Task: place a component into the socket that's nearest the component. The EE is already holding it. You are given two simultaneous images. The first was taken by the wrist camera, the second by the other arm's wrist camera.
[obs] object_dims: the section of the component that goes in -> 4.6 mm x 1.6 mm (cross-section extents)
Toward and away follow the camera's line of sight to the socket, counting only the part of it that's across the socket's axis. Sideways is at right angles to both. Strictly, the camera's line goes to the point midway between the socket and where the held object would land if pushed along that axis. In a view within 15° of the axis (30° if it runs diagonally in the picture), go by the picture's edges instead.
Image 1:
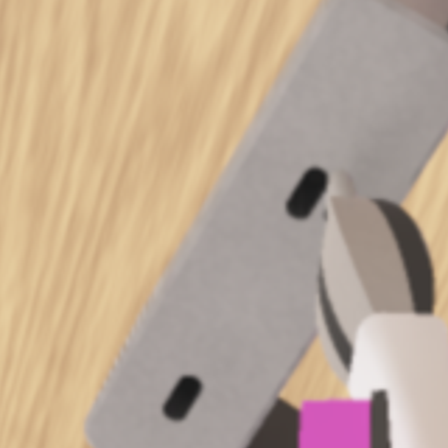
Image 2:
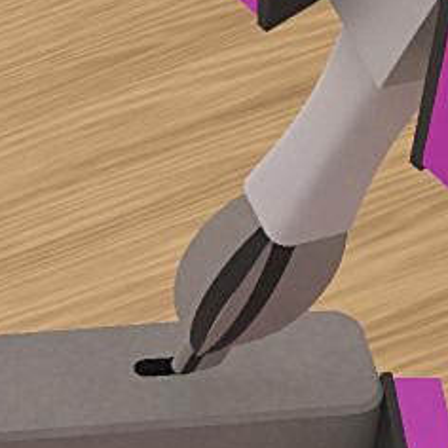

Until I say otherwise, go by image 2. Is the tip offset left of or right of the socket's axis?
right

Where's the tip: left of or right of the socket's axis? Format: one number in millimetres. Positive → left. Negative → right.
-3

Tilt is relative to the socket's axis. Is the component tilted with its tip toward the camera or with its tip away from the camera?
It's tilted 16° with its tip away from the camera.

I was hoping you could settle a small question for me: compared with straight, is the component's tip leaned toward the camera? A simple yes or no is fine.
No

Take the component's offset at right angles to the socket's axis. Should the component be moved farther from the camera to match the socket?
Yes

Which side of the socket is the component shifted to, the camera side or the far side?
The camera side, 1 mm.

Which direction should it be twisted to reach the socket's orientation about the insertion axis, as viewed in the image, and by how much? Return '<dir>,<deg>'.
clockwise,19

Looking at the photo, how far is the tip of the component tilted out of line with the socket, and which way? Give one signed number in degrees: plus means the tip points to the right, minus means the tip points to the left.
-15°
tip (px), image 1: (336, 196)
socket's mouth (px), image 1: (307, 193)
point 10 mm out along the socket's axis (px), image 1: (277, 261)
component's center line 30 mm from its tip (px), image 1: (416, 409)
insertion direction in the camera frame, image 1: [0.16, -0.56, 0.81]
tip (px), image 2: (196, 362)
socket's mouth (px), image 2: (164, 366)
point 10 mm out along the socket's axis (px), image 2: (168, 275)
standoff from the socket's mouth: 2 mm
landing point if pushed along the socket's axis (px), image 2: (195, 379)
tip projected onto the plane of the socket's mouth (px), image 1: (342, 183)
